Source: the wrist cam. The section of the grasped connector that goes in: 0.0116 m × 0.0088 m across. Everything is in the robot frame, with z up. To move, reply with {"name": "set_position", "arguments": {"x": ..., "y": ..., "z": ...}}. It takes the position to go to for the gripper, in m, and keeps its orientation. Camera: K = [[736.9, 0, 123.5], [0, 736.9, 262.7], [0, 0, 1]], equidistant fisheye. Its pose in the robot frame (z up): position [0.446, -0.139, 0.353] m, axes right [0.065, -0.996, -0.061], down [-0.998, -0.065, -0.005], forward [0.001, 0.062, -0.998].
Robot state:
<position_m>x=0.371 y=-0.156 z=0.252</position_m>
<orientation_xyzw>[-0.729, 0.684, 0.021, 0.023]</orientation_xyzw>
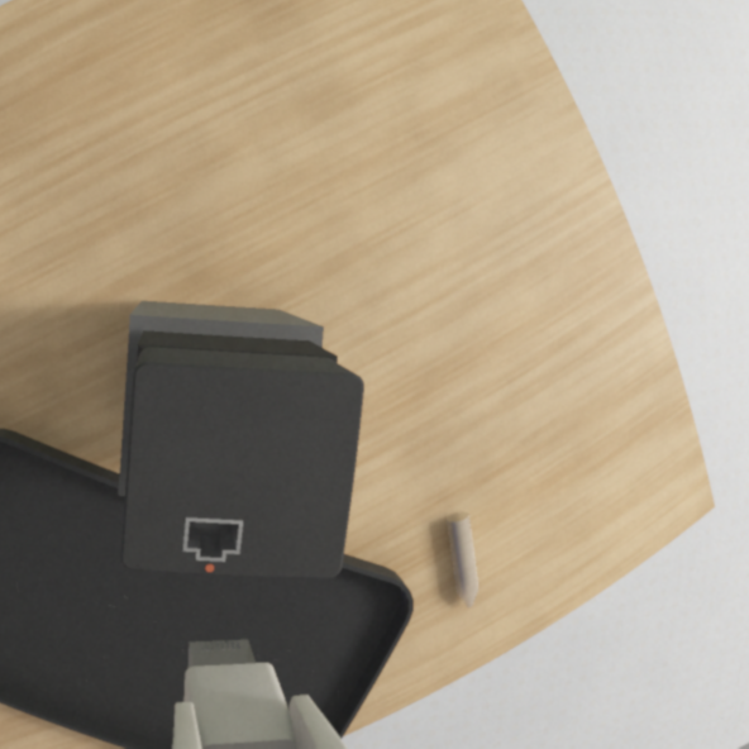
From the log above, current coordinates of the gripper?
x=0.371 y=-0.156 z=0.252

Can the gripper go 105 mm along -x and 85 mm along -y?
{"name": "set_position", "arguments": {"x": 0.266, "y": -0.241, "z": 0.252}}

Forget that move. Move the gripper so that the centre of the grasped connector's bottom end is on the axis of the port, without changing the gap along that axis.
{"name": "set_position", "arguments": {"x": 0.382, "y": -0.156, "z": 0.252}}
